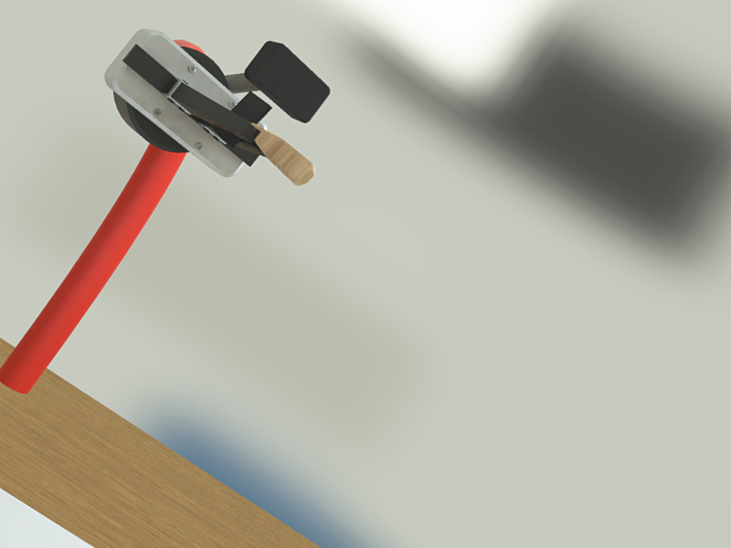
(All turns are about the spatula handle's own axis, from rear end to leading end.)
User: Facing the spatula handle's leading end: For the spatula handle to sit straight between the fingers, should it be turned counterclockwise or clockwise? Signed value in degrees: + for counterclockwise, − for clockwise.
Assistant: 4.5
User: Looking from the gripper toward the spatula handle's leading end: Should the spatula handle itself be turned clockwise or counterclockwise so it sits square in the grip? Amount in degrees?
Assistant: 4.5° clockwise
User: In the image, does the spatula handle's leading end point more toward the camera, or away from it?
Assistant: Toward
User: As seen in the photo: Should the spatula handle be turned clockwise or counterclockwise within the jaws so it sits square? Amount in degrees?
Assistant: 4.5° counterclockwise
